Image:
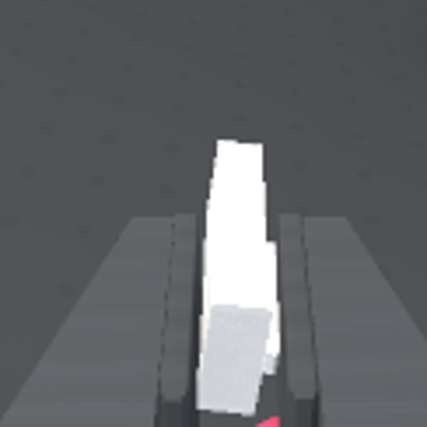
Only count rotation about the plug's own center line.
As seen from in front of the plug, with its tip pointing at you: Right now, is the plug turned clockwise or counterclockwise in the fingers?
counterclockwise
